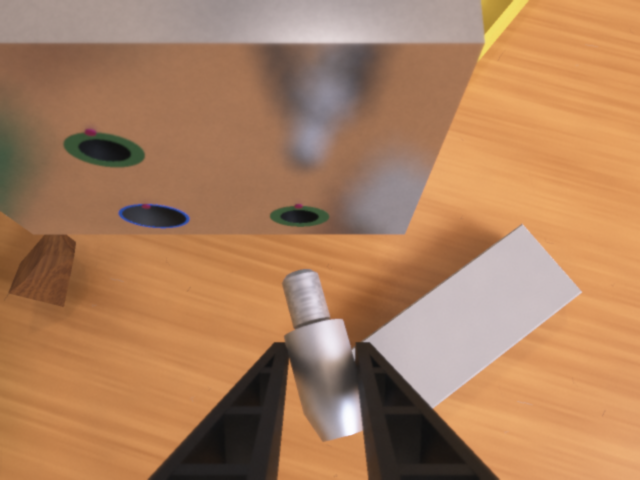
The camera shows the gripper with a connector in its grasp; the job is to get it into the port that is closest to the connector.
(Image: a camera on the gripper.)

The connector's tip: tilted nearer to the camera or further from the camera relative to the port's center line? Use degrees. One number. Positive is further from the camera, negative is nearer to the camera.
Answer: -0.5

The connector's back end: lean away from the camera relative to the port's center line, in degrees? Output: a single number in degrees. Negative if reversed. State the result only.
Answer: 0.5

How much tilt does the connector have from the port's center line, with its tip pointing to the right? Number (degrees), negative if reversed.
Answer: -15.5

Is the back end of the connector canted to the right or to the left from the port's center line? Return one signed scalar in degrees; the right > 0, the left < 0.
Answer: 15.5
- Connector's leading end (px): [298, 273]
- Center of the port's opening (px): [299, 216]
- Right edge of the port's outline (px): [318, 216]
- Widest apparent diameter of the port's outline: 38 px
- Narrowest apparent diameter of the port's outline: 13 px
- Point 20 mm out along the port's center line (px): [298, 294]
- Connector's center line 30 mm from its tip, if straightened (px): [296, 400]
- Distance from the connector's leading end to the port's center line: 0 mm
